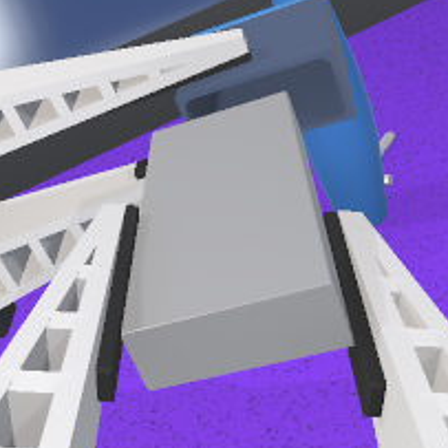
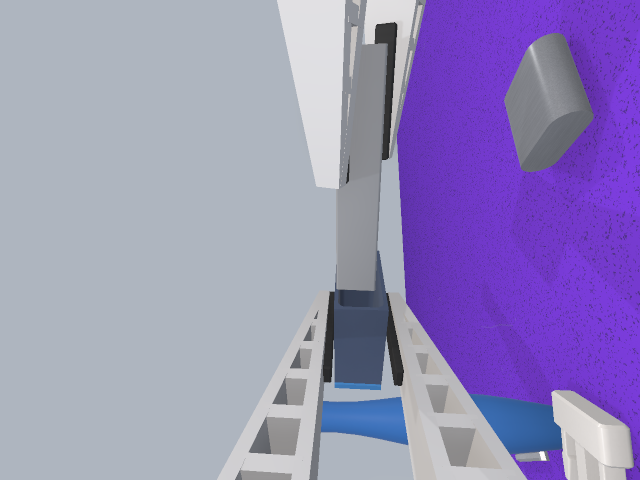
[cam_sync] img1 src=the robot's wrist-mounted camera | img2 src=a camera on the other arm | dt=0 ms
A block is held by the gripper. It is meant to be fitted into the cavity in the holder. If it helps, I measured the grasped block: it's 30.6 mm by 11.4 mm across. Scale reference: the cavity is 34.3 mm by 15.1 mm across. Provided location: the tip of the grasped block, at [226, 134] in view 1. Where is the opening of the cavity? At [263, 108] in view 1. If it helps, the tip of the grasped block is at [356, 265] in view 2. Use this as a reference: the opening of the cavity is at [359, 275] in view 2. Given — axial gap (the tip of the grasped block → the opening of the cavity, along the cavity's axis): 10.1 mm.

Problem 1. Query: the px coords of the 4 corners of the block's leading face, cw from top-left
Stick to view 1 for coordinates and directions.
[151, 132], [286, 90], [302, 135], [169, 175]

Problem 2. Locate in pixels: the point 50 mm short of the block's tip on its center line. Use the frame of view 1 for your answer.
[232, 282]

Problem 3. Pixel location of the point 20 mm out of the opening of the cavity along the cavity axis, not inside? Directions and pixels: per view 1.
[261, 153]

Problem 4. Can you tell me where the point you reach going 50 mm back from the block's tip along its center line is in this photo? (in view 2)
[360, 105]

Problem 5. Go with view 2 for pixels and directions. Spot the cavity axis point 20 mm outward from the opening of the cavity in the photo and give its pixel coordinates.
[361, 228]

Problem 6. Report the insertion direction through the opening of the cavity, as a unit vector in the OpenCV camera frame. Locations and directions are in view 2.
[0.03, 0.87, 0.50]

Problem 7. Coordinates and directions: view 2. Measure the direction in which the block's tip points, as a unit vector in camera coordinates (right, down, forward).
[0.03, 0.91, 0.41]

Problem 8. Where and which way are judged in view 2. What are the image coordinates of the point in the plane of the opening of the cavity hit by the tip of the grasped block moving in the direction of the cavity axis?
[355, 289]

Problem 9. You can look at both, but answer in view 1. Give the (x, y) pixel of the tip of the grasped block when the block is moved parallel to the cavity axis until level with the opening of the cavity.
[229, 112]

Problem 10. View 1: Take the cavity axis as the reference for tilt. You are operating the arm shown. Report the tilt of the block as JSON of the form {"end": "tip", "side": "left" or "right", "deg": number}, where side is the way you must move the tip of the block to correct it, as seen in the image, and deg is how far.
{"end": "tip", "side": "right", "deg": 5}

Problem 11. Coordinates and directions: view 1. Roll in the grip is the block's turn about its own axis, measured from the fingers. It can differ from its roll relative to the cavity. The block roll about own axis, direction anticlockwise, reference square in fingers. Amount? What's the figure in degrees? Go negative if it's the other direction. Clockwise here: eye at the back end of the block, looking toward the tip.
21

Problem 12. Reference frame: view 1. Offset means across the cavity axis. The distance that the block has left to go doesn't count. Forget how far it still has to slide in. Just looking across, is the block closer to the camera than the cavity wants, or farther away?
farther away

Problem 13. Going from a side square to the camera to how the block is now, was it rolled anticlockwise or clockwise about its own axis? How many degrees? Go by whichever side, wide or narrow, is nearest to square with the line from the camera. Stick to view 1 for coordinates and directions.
anticlockwise, 16°

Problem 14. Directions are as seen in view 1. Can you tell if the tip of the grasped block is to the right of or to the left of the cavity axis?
left

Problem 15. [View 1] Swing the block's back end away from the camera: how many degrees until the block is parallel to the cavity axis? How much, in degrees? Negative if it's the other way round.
3

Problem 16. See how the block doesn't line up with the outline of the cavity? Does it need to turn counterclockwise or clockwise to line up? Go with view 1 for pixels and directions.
counterclockwise

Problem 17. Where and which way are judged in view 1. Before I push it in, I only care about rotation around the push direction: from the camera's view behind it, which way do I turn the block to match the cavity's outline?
Counterclockwise

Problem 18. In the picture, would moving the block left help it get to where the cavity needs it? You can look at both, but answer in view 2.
No

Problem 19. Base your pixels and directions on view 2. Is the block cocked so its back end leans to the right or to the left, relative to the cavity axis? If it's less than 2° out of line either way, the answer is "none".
none

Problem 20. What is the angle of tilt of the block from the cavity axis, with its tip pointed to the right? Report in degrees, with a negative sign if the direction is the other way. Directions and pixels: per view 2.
1
